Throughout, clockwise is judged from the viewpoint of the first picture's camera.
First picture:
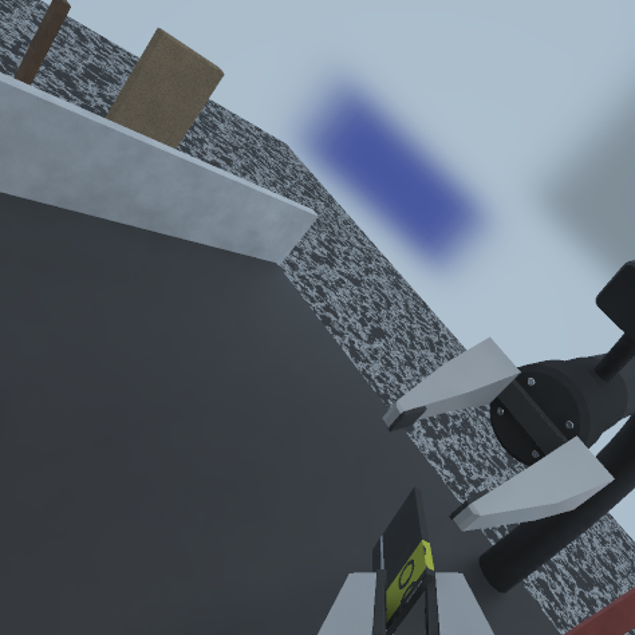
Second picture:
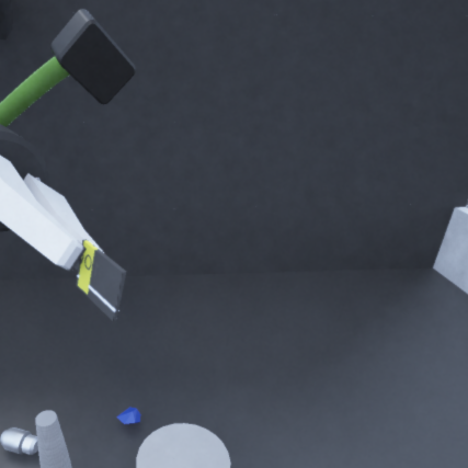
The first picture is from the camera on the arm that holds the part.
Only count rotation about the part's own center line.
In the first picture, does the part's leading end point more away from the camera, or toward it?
away
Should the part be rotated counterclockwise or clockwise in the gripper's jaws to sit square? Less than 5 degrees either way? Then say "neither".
counterclockwise
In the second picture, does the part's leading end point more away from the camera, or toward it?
toward
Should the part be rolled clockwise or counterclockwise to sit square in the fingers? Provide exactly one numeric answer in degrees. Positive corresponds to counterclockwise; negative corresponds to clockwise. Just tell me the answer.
30
